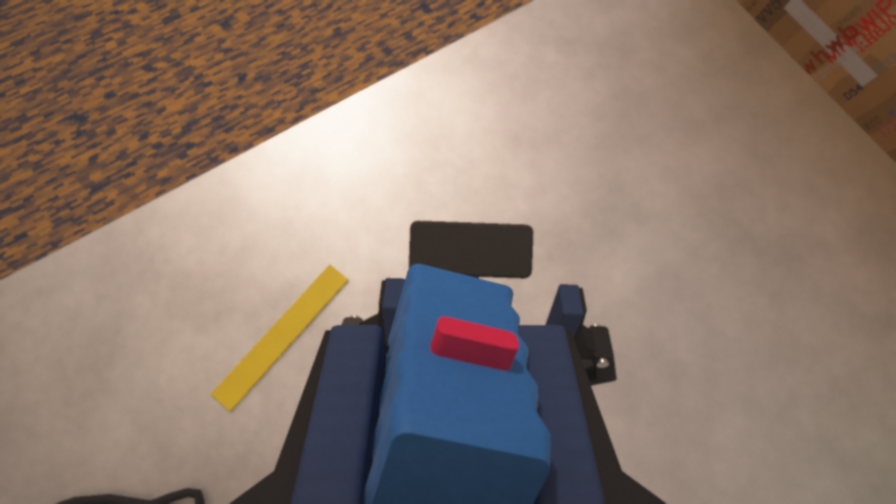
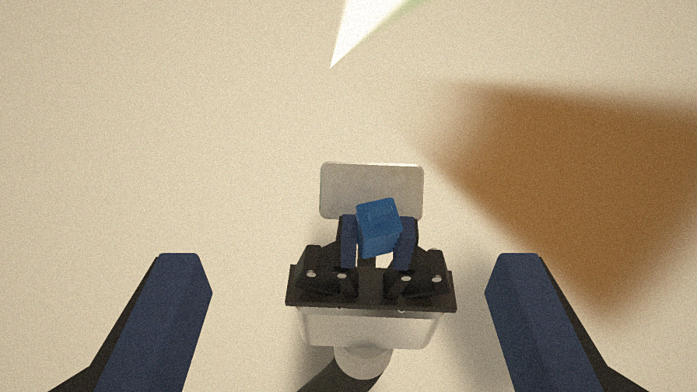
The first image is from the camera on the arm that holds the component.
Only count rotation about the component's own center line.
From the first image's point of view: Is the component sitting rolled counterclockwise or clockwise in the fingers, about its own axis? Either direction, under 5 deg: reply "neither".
Clockwise
